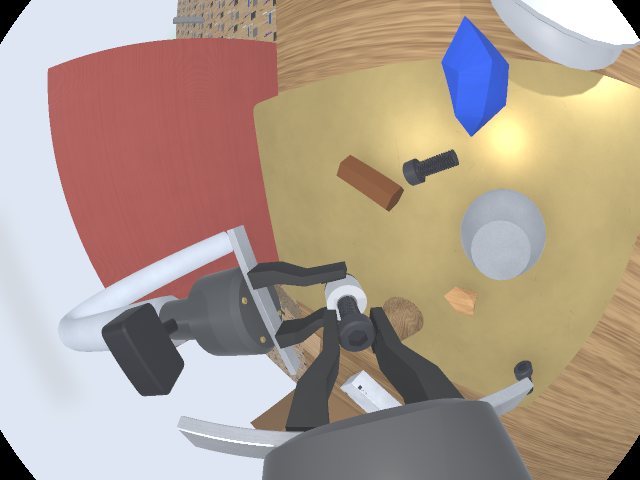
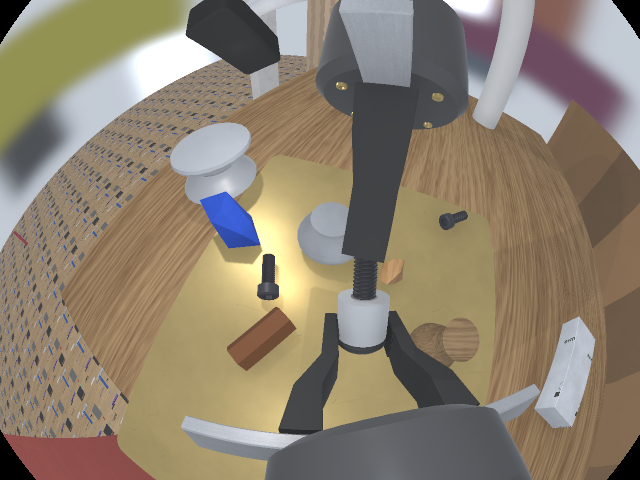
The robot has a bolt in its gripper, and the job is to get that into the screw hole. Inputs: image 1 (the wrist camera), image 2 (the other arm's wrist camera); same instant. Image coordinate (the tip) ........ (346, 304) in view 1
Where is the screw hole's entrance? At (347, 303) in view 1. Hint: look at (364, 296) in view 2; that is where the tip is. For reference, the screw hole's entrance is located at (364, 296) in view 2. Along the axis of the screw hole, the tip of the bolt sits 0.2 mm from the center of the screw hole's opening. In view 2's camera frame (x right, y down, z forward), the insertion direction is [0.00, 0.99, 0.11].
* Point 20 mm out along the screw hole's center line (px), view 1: (352, 319)
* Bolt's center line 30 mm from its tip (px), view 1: (354, 328)
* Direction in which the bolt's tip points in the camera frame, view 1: [-0.04, -0.16, 0.99]
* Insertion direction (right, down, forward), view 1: [-0.04, -0.16, 0.99]
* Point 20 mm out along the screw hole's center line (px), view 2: (365, 256)
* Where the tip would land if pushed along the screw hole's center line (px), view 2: (364, 296)
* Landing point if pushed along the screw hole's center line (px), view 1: (346, 304)
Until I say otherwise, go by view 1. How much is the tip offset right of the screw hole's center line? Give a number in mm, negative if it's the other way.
-0.3
